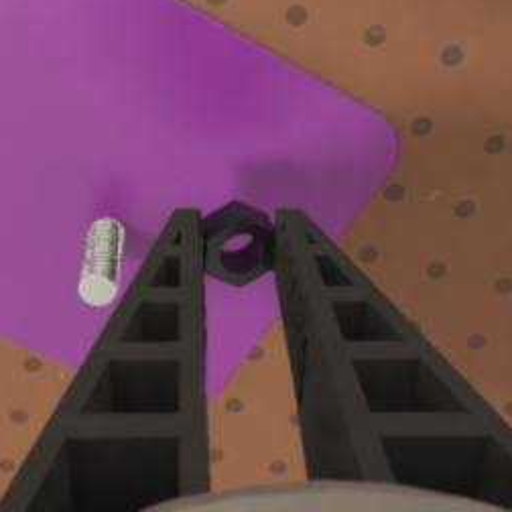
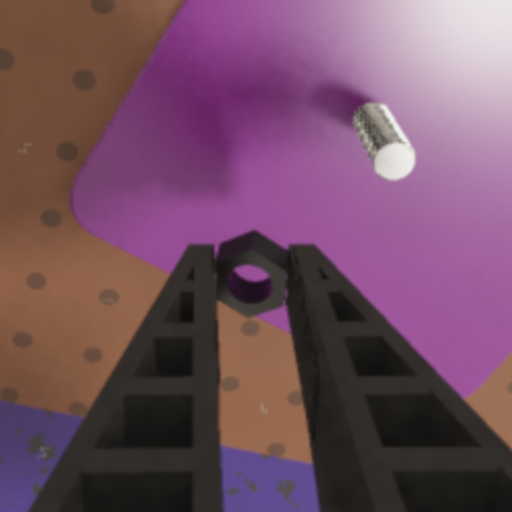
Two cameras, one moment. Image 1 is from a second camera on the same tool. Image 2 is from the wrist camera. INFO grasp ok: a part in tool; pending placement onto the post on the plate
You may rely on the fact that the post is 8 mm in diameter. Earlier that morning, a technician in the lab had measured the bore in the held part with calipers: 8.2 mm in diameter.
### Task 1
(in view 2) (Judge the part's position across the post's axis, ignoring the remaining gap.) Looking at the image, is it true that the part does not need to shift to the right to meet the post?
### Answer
No

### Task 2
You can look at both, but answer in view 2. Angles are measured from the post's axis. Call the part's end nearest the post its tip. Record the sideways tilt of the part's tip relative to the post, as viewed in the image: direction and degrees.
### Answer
Right, 10°

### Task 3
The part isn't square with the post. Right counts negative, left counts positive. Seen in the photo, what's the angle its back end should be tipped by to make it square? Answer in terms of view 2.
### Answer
-10°

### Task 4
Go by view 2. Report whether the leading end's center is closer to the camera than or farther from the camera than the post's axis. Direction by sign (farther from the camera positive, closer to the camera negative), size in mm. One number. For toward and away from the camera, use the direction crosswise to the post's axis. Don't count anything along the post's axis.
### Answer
8.7

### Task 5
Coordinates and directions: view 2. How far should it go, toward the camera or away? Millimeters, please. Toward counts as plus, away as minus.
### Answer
+8.7 mm

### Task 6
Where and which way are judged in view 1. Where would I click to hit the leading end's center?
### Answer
[232, 232]

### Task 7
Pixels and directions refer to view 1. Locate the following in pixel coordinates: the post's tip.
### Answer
[97, 290]

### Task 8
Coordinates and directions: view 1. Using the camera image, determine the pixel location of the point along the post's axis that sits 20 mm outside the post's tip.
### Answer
[85, 366]

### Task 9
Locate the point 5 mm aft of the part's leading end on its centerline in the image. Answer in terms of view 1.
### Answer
[239, 248]

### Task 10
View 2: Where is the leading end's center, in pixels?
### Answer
[253, 262]

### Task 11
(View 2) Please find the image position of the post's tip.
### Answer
[394, 161]

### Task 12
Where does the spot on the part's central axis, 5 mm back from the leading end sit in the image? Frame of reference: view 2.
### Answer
[250, 278]

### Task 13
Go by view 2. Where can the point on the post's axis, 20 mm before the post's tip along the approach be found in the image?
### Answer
[425, 218]

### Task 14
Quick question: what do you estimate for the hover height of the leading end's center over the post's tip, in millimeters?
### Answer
5.9 mm

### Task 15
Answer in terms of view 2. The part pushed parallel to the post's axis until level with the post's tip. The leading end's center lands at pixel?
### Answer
[251, 244]

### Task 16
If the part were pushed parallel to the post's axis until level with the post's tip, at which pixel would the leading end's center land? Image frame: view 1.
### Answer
[230, 214]

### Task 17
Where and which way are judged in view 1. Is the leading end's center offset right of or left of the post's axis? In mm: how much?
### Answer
right, 25.8 mm

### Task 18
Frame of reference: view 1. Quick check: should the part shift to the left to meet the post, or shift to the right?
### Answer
It should shift to the left.
